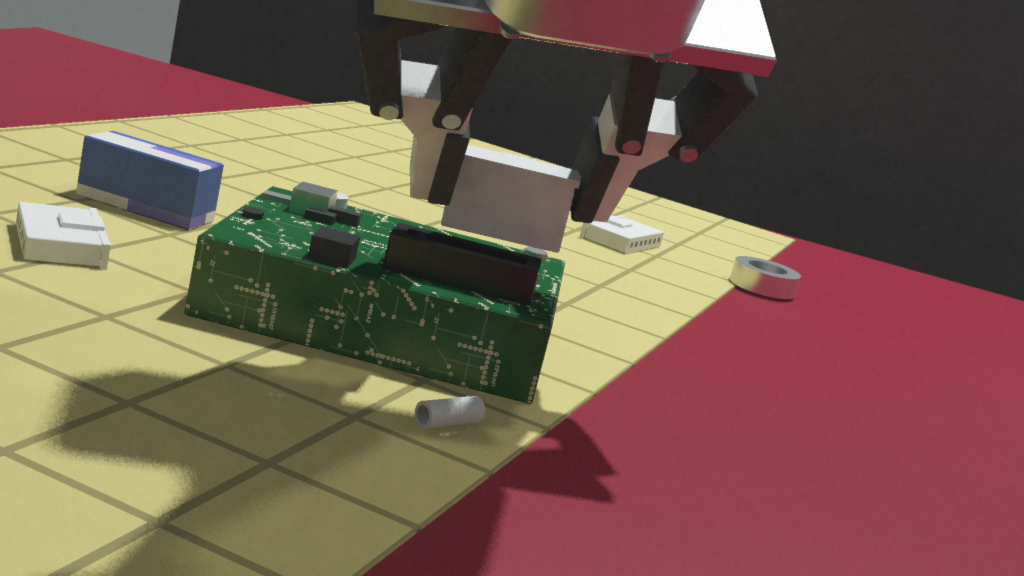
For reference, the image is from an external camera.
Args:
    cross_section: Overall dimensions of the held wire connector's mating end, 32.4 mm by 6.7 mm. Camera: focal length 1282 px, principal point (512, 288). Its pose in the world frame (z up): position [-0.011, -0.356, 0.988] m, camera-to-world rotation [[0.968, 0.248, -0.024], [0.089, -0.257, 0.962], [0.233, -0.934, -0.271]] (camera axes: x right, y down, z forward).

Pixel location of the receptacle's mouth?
(467, 246)
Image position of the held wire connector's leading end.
(501, 234)
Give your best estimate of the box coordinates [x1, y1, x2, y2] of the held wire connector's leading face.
[440, 216, 560, 253]
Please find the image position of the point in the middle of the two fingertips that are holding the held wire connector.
(509, 193)
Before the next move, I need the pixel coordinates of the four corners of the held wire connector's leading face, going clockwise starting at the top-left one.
(444, 216), (560, 243), (559, 253), (440, 225)
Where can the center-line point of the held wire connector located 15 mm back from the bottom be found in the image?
(512, 184)
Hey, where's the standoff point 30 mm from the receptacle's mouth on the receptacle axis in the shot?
(493, 136)
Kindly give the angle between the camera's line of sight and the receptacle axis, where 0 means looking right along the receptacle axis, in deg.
76
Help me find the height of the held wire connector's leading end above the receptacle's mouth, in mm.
3.5
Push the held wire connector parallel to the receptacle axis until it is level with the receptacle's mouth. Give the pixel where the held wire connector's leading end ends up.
(498, 247)
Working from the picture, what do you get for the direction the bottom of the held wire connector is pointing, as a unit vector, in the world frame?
[0.01, 0.19, -0.98]
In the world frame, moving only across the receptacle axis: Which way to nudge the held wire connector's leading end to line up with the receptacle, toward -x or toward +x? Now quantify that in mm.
7.6 mm -x
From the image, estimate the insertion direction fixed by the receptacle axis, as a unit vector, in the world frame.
[0.00, 0.00, -1.00]
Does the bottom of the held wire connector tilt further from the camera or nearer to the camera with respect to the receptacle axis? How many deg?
11 degrees further
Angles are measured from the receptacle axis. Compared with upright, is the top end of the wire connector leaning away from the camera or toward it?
toward
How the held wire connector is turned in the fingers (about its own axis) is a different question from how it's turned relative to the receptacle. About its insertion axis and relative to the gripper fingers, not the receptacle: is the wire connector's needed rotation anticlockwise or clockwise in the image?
anticlockwise
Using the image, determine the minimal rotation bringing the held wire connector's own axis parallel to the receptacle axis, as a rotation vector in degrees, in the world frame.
[-11, 0, 0]
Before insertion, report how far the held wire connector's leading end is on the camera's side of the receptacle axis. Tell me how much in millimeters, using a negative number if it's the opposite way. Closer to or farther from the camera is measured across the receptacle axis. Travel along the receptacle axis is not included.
-7.2
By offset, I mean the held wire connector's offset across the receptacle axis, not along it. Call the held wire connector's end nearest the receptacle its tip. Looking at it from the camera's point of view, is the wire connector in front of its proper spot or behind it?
behind
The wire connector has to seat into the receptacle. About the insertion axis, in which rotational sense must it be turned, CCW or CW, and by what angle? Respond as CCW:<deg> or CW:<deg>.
CW:2
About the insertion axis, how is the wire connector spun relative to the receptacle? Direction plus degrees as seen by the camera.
CCW 2°
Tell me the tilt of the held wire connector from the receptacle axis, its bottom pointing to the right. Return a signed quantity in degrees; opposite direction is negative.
+1
